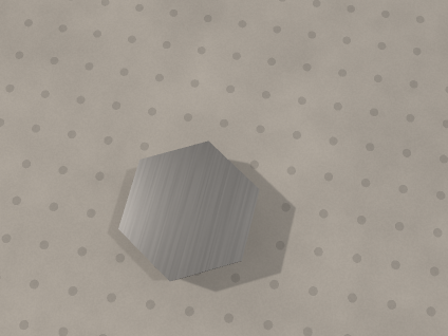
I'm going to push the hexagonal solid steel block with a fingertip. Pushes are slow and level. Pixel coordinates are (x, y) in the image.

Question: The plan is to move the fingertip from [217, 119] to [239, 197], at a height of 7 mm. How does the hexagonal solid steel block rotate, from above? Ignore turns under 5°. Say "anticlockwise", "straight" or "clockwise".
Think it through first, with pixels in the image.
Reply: In the image, it goes mostly down.
The center of mass is at [193, 212].
The push's line passes right of the center of mass.
Pushing down, right of the center of mass, turns it clockwise.
Answer: clockwise
